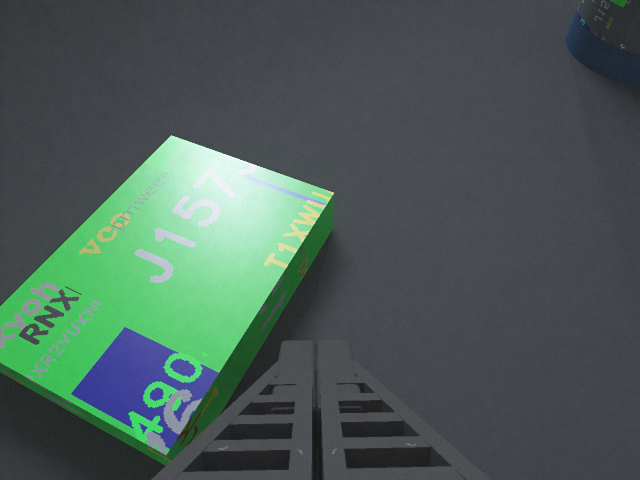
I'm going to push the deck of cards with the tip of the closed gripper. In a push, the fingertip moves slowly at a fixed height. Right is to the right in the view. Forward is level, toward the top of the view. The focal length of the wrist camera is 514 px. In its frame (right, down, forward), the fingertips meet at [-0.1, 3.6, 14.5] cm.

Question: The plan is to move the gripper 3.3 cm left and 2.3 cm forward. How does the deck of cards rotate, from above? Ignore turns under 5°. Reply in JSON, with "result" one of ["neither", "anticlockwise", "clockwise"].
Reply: {"result": "neither"}

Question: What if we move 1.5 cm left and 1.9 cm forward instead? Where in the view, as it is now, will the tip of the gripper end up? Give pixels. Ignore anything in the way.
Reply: [268, 309]

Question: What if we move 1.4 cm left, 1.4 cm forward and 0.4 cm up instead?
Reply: [266, 319]

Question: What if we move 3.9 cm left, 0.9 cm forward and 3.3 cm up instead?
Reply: [152, 277]
